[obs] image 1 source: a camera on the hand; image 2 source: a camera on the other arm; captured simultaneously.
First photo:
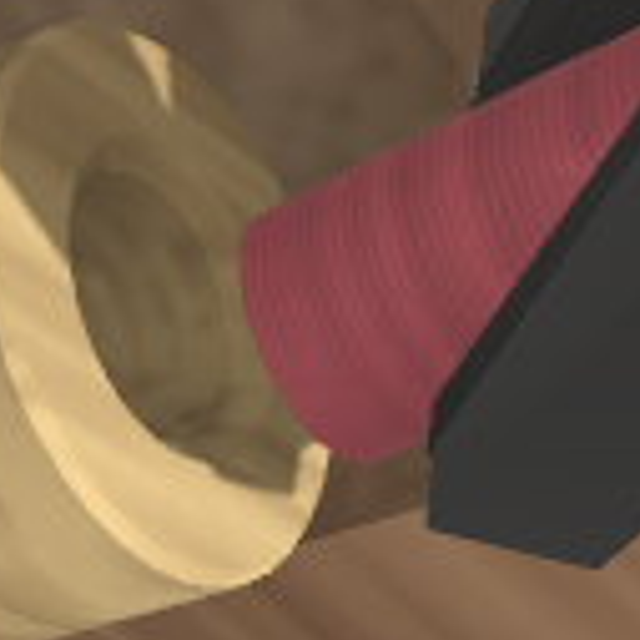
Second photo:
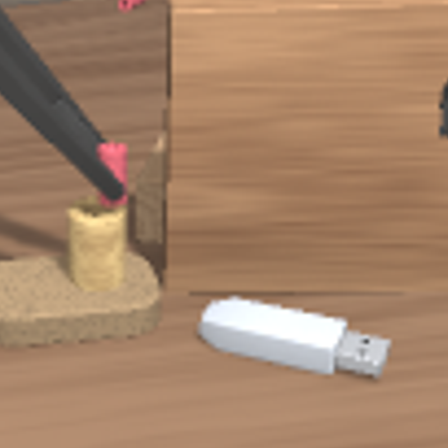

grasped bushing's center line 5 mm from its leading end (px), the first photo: (480, 263)
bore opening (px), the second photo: (96, 208)
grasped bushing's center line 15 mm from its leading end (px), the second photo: (112, 153)
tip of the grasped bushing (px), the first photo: (317, 337)
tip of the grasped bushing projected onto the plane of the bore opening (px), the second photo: (112, 207)
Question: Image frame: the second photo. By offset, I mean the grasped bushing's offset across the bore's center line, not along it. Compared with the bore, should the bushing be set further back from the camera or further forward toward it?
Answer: Further forward
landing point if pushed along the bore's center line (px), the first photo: (267, 355)
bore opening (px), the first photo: (173, 297)
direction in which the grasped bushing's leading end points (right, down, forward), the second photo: [0.06, 0.93, 0.38]
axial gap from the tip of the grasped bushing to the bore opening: 1.6 mm
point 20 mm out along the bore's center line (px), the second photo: (95, 146)
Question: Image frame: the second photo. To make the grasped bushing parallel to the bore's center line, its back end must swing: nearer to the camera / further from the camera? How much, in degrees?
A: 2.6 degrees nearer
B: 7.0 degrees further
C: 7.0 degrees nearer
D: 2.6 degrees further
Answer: C
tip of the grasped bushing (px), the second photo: (112, 202)
